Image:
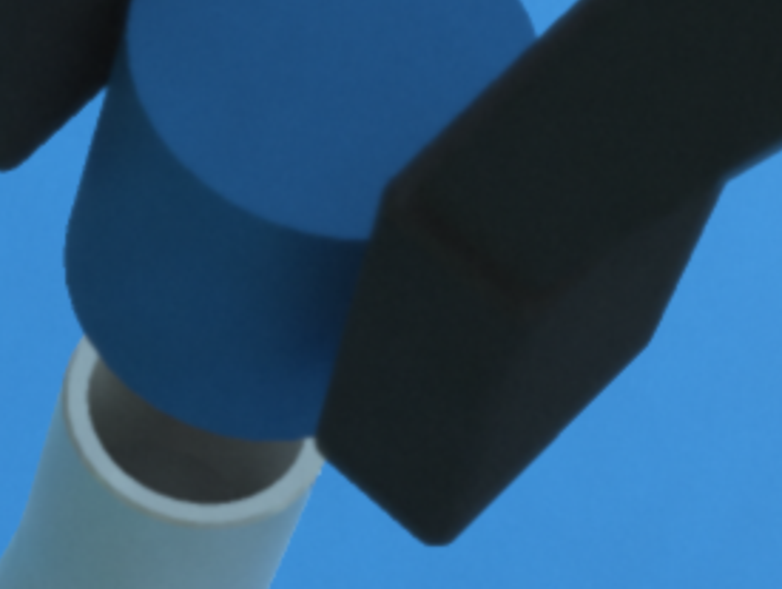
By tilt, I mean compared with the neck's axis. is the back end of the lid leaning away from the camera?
no
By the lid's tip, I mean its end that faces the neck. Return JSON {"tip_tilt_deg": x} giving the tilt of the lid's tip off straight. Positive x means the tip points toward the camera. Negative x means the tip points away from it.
{"tip_tilt_deg": -2}
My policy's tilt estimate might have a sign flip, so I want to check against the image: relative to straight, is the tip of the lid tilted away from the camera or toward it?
The tip is tilted away from the camera.
